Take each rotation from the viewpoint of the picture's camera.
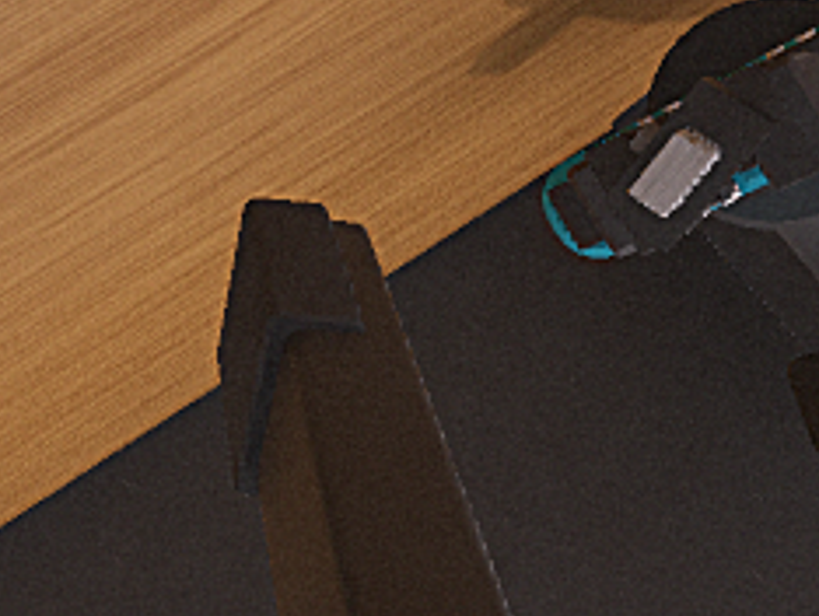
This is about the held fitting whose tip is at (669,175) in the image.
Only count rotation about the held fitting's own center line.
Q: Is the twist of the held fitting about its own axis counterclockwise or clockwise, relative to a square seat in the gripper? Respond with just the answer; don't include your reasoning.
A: counterclockwise
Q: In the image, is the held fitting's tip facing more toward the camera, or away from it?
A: toward
